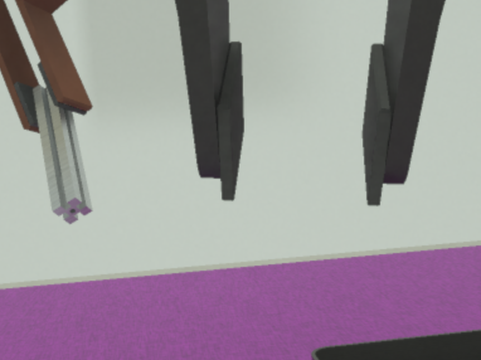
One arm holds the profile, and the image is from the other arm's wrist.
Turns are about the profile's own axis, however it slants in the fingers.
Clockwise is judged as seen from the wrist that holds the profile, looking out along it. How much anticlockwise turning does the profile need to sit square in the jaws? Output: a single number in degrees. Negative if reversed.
-9
